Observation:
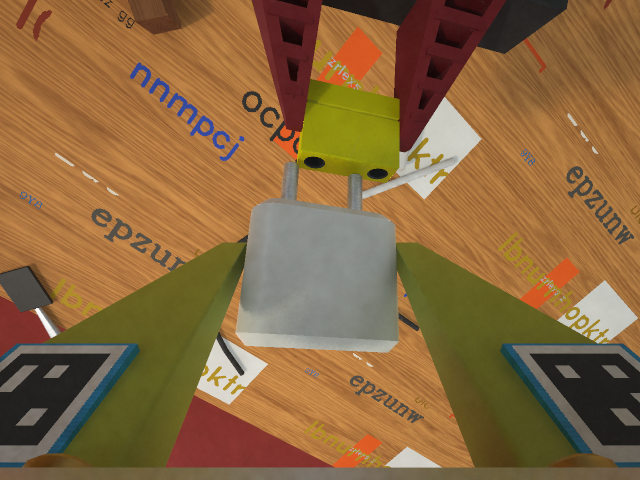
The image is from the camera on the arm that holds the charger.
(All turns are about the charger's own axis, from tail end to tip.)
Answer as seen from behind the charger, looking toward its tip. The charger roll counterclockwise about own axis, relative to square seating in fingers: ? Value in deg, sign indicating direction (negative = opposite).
-14

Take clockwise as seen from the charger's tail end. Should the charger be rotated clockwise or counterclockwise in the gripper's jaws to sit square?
Counterclockwise

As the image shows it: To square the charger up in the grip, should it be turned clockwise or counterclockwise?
Counterclockwise

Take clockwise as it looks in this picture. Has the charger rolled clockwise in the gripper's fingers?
Yes
